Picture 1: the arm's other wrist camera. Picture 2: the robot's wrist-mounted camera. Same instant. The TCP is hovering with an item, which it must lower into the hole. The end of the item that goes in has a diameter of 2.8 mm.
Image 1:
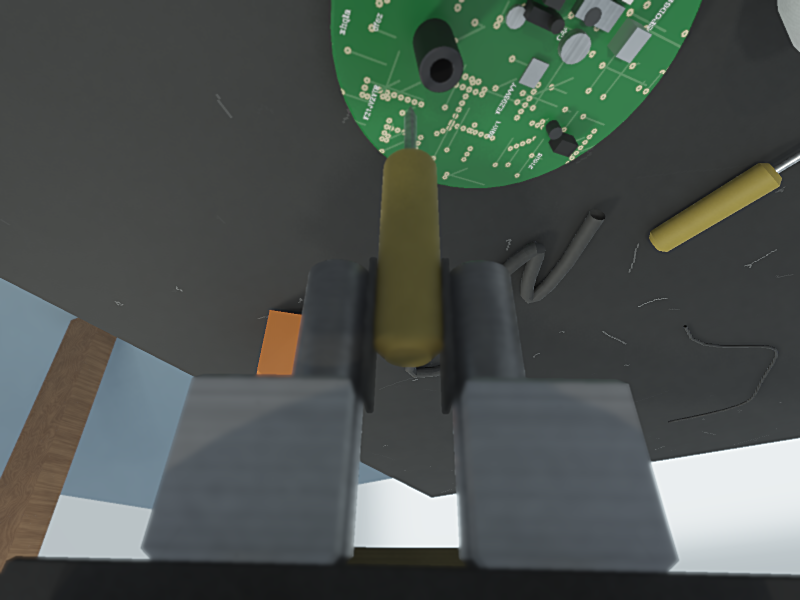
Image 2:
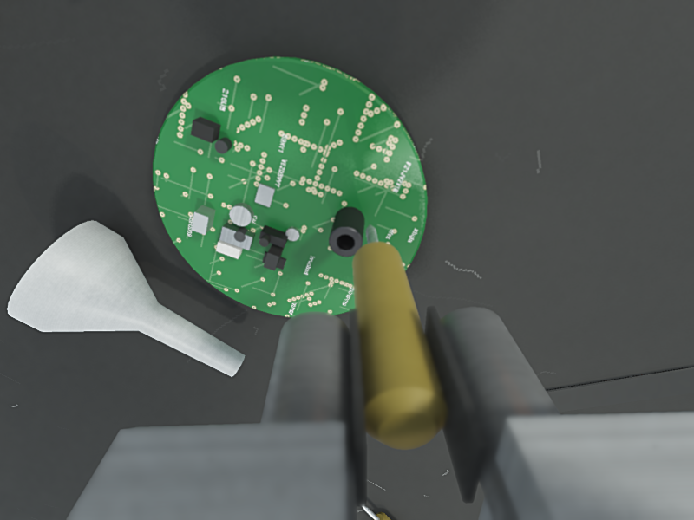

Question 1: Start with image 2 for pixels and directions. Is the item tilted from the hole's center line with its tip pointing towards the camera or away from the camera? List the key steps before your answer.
If it were straight, the item would be seen about 26° from end-on
It's seen about 23° from end-on
Its rear end leans 26 - 23 = 3° towards the camera, so its tip points away from the camera
So: Away
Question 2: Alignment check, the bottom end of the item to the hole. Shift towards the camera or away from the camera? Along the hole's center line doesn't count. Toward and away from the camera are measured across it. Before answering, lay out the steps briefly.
Image 2: tip at [369, 225], hole at [345, 242]
Image 1: tip at [410, 106], hole at [441, 71]
Let g be the gap along the axis, d the offset away from image 2's camera, and s the offset to the right in image 2
s ≈ 6.5 mm
In image 2 it looks -6.4 mm out along the axis: 0.49 g + 0.87 d - 0.05 s = -6.4
In image 1 it looks 4.6 mm out along the axis: 0.46 g - 0.79 d - 0.4 s = 4.6
Solving: g = 1.9 mm, d = -8.0 mm
So: Away
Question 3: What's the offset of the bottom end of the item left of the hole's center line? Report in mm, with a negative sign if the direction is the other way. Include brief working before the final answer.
Tip at [369, 225], hole at [345, 242]
Gap along the axis ≈ 1.9 mm
Pushed straight in, it lands at [370, 222]
Its miss has a component of 21.5 px right
Scale that way ≈ 3.31 px/mm
Offset = 21.5 / 3.31 = 6.5 mm
So: -6.5
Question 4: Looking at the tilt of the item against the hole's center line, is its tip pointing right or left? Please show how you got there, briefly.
Tip at [369, 225]
50 mm back along its center line: [390, 340]
If it were straight, that would be at [360, 351]
The difference has a component of 27.8 px right
At about 5.81 px/mm, that's 27.8 / 5.81 = 4.8 mm
Its rear end leans asin(4.8 / 50) = 6° that way, so its tip points left
So: Left
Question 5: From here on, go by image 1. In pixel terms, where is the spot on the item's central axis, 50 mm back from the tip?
[409, 270]
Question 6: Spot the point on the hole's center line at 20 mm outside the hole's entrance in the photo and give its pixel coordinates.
[455, 118]
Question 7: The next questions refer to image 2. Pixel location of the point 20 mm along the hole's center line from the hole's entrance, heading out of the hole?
[338, 279]
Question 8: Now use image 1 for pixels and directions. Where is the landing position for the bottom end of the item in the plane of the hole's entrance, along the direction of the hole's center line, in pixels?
[409, 102]
